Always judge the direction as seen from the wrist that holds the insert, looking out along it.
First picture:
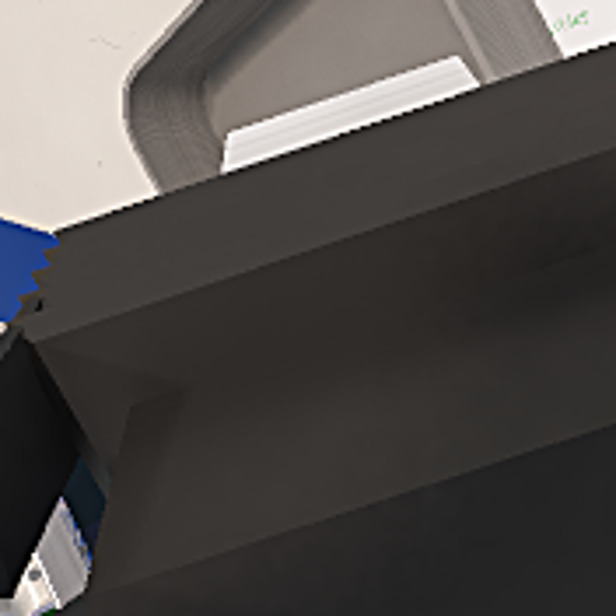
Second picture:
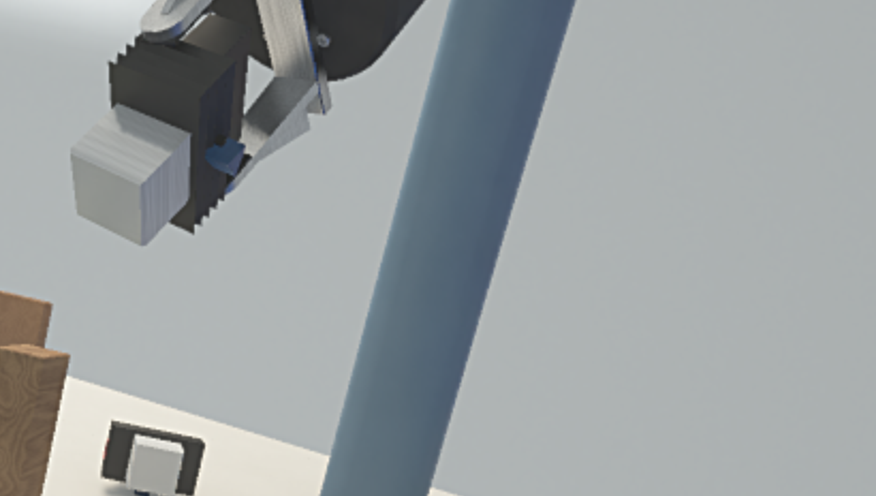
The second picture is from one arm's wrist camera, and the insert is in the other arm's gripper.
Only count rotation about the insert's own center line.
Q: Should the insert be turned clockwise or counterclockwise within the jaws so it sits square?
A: clockwise

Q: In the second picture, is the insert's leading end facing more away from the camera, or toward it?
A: toward

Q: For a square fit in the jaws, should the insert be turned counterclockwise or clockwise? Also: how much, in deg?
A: 16.2° clockwise
